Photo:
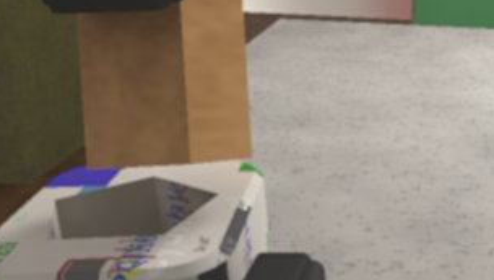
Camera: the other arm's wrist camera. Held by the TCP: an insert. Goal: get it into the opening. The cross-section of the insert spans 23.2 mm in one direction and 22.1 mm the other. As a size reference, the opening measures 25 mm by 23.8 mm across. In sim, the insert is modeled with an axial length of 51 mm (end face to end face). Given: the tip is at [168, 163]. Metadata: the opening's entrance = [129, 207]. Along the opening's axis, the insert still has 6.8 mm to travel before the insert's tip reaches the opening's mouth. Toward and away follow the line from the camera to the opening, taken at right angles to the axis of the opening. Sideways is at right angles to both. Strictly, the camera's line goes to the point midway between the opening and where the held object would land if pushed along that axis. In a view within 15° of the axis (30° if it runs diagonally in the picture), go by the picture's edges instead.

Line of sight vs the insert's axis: 88 degrees
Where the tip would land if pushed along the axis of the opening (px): [173, 205]
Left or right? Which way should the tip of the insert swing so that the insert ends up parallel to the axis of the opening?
Right
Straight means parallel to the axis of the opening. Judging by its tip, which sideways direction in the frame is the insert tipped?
Left
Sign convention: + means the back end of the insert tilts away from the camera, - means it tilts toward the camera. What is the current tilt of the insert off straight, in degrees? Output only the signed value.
+17
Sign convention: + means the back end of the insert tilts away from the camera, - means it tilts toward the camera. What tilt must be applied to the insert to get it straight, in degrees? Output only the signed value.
-17
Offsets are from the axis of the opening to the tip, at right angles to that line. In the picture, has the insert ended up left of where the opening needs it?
No
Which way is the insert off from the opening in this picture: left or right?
right
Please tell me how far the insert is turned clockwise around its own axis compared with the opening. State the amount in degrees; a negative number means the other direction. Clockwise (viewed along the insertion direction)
6
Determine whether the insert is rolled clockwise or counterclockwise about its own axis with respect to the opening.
Clockwise
